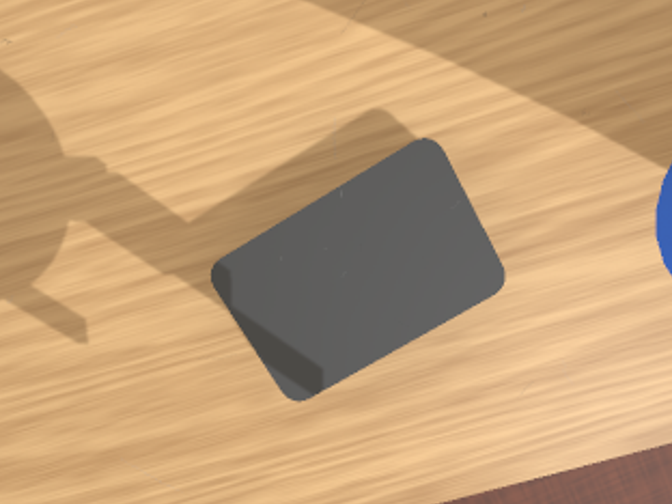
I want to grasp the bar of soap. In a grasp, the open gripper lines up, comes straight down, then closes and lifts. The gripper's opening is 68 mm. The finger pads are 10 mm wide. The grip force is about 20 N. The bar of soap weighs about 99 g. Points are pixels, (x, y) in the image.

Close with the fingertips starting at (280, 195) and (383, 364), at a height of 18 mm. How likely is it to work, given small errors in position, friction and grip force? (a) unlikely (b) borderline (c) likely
c
